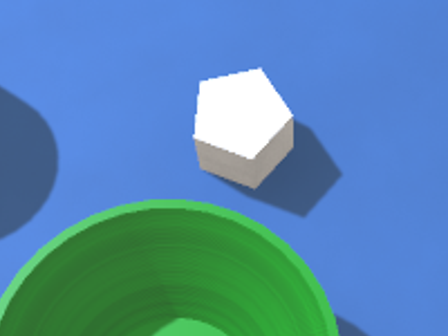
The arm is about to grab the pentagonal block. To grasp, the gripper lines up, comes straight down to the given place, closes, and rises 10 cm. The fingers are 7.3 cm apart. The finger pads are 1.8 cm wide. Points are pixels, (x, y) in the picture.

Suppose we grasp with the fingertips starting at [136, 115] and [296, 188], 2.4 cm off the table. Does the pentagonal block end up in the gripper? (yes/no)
yes
